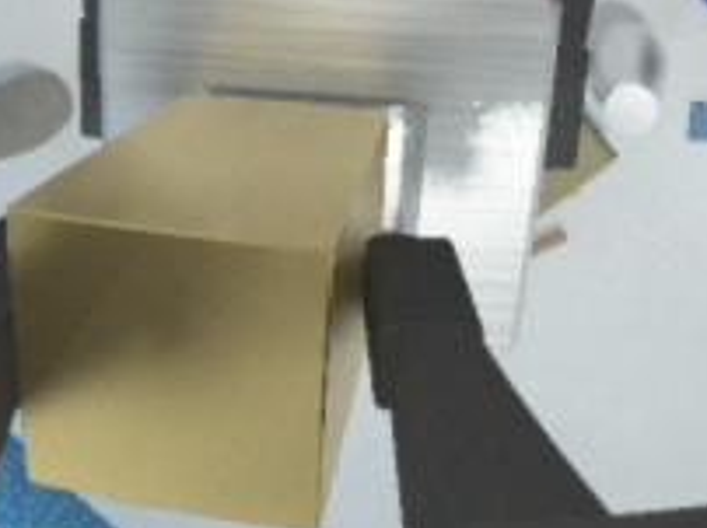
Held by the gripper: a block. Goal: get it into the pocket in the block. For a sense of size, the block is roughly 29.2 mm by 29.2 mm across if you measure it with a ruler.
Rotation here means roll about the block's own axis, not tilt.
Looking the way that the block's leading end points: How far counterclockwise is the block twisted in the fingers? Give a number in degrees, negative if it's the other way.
-1
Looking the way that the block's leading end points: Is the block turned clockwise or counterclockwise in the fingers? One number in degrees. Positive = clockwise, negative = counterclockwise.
1
